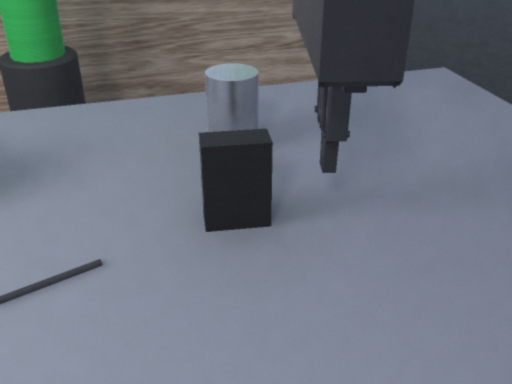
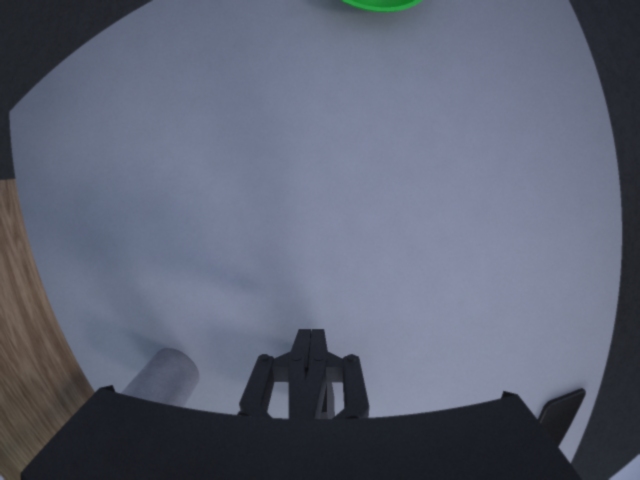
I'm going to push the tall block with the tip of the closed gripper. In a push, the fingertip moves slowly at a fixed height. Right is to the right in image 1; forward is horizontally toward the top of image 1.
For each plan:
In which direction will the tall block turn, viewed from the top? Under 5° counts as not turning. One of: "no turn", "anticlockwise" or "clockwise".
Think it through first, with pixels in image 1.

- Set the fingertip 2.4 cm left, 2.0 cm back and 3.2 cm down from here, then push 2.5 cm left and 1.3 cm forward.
Center of mass: (235, 180)
Path: (292, 224) to (254, 213)
Looking along the push, its line passes 0.1 cm right of the center of mass.
The fingertip meets that side 45° from head-on, so it slides along it, and the force ends up right of the center of mass.
That turns it counterclockwise.
Answer: anticlockwise
